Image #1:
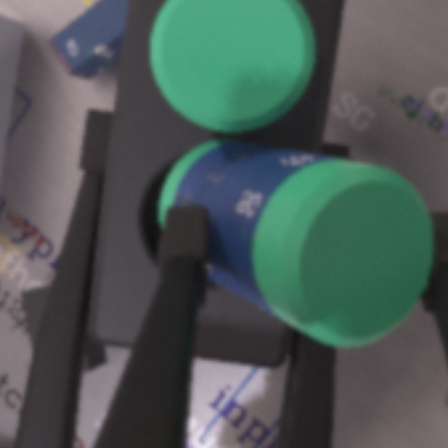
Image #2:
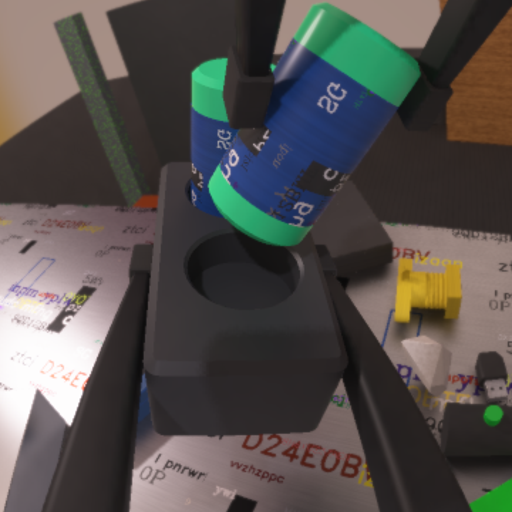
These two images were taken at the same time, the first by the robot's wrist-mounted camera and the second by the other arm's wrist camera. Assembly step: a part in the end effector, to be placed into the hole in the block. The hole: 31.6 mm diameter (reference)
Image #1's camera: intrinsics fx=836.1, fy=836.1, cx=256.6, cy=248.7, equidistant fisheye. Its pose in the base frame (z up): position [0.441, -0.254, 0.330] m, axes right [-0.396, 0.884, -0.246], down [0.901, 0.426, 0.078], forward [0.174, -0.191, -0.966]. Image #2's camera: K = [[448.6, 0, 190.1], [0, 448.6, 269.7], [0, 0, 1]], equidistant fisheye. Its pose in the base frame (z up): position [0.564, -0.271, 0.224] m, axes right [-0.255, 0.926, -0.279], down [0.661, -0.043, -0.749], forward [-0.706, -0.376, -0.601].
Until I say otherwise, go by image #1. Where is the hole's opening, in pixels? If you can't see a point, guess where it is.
(210, 220)

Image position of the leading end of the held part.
(220, 206)

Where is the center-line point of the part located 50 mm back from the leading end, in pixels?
(348, 253)

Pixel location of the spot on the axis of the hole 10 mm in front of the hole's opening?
(208, 228)

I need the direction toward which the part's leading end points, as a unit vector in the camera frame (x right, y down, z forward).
[-0.45, -0.19, 0.87]

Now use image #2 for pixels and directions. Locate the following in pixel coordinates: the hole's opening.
(244, 264)

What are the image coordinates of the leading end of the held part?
(253, 213)

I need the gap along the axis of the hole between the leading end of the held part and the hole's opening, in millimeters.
13.5 mm

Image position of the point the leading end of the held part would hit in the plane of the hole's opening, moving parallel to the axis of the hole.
(249, 251)

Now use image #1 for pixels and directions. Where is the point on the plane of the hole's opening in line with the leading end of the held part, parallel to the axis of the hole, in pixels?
(222, 198)

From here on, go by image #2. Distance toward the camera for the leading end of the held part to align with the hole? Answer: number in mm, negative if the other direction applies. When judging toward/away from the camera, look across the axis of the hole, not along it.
5.8

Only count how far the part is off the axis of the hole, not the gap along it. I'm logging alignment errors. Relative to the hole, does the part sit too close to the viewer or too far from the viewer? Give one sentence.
It sits too far from the viewer.

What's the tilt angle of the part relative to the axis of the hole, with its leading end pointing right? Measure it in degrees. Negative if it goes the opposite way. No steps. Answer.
-25

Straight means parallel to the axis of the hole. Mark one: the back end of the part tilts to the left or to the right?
right

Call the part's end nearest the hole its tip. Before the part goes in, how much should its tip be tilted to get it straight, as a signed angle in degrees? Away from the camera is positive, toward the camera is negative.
+8°

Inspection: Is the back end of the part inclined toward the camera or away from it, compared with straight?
The back end is inclined 8° away from the camera.

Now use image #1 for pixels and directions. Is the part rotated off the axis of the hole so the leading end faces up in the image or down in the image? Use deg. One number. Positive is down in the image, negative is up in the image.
-1
